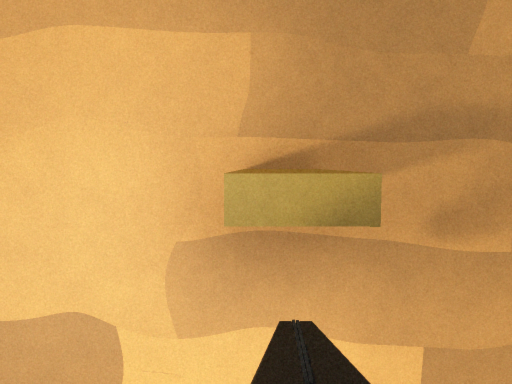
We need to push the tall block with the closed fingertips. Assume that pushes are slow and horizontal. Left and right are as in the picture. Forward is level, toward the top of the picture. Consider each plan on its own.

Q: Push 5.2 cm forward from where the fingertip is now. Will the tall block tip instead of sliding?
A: Yes

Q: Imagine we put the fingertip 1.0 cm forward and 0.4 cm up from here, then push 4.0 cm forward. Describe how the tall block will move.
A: It starts to tip over.
